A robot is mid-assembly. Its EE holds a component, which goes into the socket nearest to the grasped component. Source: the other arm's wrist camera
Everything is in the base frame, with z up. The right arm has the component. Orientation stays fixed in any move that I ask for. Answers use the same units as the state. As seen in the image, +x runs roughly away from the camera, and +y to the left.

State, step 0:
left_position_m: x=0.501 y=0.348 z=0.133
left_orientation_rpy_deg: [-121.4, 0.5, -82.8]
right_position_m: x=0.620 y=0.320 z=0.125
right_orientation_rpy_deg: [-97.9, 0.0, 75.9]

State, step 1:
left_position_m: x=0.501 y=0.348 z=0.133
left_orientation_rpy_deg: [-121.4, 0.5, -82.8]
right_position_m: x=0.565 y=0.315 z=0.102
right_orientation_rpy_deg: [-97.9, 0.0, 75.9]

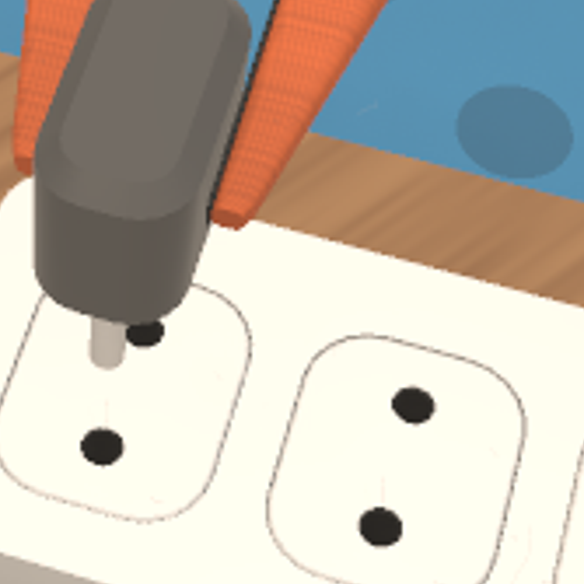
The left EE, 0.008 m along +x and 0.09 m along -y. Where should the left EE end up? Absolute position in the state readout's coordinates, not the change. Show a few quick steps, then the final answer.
Now at x=0.501 y=0.348 z=0.133
Move by x=0.008 y=-0.090 z=0.000
x: 0.501 + 0.008 = 0.509
y: 0.348 - 0.090 = 0.258
z: 0.133 + 0.000 = 0.133
So: x=0.509 y=0.258 z=0.133
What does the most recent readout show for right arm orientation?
[-97.9, 0.0, 75.9]
